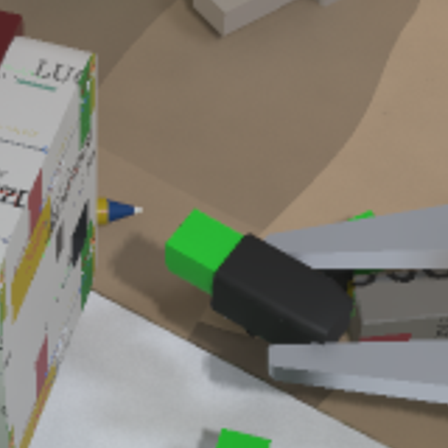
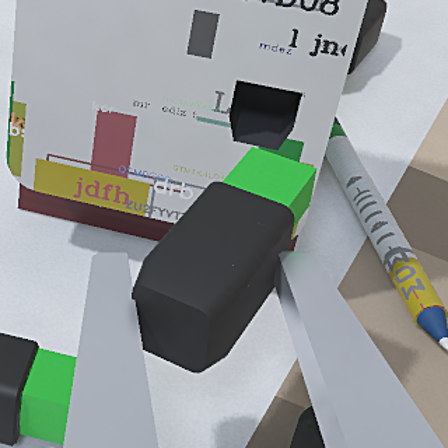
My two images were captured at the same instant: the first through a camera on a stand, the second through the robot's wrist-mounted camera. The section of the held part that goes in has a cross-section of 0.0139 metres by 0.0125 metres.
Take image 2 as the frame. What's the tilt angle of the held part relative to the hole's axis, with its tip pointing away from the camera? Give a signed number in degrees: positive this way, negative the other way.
-1
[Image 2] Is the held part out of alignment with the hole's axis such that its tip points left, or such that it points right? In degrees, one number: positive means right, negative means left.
+18
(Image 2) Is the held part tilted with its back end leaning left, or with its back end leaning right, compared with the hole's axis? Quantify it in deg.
Left, 18°
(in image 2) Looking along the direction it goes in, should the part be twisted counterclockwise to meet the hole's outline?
No.
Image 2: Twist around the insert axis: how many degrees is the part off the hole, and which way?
4°, counterclockwise
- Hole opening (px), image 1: (79, 236)
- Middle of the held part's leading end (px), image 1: (178, 241)
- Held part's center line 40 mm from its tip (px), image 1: (319, 322)
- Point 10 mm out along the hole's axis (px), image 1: (119, 246)
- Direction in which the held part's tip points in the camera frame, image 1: [-0.83, -0.48, 0.28]
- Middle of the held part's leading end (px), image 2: (279, 186)
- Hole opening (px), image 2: (262, 116)
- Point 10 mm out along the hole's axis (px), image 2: (257, 142)
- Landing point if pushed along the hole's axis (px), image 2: (289, 122)
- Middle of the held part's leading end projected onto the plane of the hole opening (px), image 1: (86, 219)
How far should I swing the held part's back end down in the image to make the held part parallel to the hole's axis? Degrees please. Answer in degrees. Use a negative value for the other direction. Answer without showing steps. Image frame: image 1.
-15
